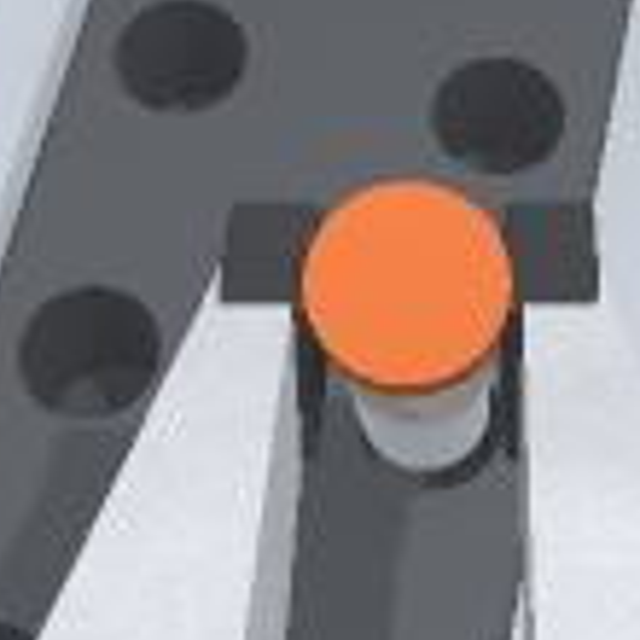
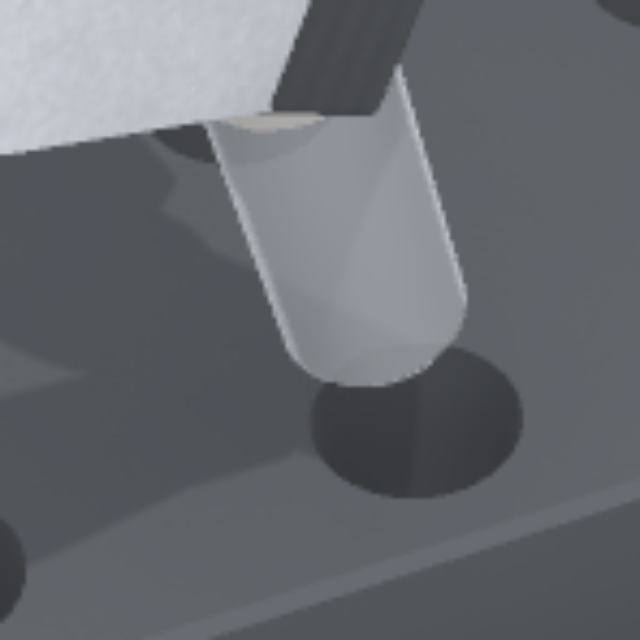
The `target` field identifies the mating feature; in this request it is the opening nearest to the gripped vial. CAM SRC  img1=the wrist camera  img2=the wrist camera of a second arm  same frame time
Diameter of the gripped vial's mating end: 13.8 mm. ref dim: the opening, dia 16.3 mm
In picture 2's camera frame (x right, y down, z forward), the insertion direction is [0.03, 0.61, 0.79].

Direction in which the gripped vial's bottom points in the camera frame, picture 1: [0.01, 0.31, 0.95]
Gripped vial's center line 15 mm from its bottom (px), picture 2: [331, 185]
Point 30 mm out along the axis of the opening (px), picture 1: [434, 318]
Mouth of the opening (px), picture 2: [416, 419]
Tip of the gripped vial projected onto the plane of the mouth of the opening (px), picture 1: [423, 441]
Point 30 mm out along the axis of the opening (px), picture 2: [399, 125]
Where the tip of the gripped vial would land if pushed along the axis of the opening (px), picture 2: [383, 426]
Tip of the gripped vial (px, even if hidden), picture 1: [424, 406]
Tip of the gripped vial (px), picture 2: [376, 321]

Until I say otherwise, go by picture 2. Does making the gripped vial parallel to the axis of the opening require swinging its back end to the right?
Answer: Yes

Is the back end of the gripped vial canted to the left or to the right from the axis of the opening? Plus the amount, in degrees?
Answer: 9.5 deg left
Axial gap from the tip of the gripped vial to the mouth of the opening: 11.4 mm
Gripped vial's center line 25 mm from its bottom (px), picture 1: [418, 360]
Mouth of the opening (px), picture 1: [431, 420]

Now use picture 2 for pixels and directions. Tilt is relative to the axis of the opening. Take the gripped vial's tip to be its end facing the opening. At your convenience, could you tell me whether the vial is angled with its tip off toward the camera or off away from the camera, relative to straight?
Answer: Away

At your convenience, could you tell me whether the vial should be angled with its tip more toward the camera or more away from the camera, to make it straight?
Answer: Toward

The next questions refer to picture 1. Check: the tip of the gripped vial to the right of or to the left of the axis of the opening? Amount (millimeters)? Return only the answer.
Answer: 0.8 mm left

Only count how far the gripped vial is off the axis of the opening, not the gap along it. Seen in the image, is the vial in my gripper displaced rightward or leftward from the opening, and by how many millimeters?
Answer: Leftward, 0.8 mm

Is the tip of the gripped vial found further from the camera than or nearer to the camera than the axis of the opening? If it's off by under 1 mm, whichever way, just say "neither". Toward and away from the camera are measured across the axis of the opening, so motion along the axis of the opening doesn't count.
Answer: Nearer

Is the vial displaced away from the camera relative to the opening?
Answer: No
